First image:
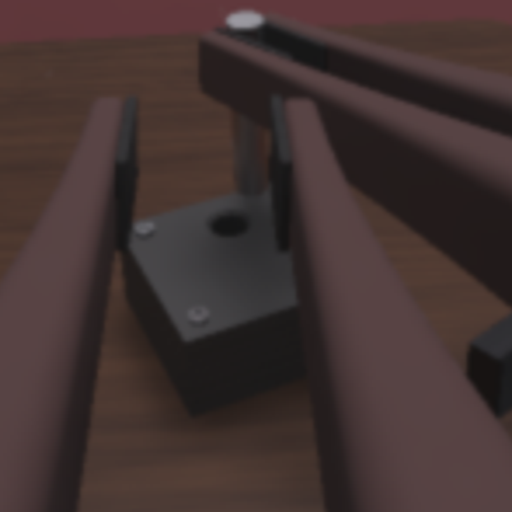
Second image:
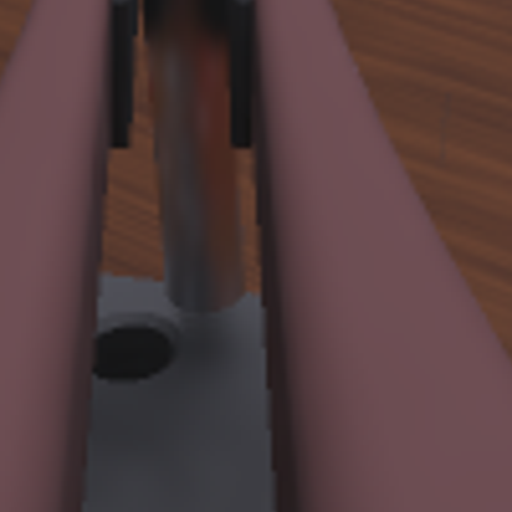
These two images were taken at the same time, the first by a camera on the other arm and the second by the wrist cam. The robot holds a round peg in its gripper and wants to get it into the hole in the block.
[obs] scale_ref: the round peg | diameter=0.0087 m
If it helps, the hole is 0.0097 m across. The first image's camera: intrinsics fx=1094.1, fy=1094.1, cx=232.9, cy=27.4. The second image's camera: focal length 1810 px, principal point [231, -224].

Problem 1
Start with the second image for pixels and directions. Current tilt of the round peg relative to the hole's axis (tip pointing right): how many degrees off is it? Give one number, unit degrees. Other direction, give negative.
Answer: 0

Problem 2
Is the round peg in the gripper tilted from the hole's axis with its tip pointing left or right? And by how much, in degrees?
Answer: 0°

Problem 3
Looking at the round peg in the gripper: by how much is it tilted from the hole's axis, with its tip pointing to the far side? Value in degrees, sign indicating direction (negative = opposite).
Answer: 0

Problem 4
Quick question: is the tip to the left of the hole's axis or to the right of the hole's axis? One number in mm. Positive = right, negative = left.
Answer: 8.9
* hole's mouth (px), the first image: [229, 222]
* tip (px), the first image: [251, 187]
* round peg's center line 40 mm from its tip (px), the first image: [245, 48]
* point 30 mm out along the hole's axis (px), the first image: [223, 121]
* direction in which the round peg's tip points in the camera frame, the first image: [0.04, 0.90, 0.44]
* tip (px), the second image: [206, 288]
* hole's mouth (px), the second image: [128, 345]
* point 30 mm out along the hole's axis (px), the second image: [105, 107]
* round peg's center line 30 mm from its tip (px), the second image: [187, 45]
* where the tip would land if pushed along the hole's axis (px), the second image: [209, 334]
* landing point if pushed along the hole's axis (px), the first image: [252, 206]
